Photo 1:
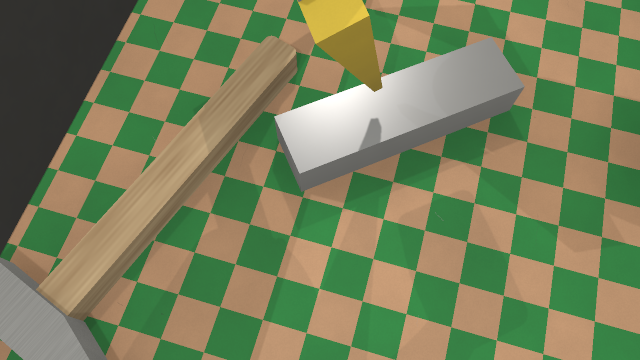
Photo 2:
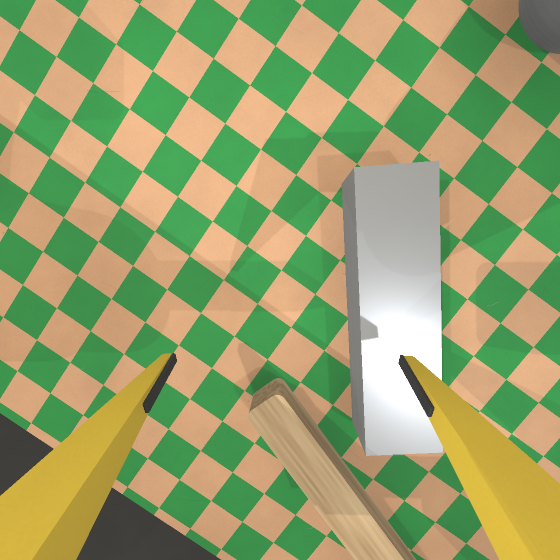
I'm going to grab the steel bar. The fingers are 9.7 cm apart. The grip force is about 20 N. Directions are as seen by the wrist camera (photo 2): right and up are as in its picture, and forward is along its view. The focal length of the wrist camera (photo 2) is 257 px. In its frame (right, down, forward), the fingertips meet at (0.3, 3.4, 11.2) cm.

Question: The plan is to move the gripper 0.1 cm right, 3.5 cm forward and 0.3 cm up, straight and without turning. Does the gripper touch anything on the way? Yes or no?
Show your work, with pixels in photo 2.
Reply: Path of the gripper's tip: (286, 357) to (286, 334)
Height above the table: 4.4 cm to 0.9 cm
After 1.6 cm, a finger hits the steel bar at (384, 349).
Answer: Yes
